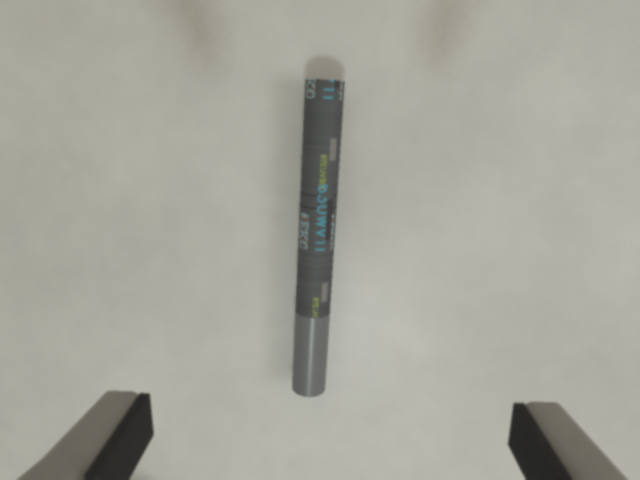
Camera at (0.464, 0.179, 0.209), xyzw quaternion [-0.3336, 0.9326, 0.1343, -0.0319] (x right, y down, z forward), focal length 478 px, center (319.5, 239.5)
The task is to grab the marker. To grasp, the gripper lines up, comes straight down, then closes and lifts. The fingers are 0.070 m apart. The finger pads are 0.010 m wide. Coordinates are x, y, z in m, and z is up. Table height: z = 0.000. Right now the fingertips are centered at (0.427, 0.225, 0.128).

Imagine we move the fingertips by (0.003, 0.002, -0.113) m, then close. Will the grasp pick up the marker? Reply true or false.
false
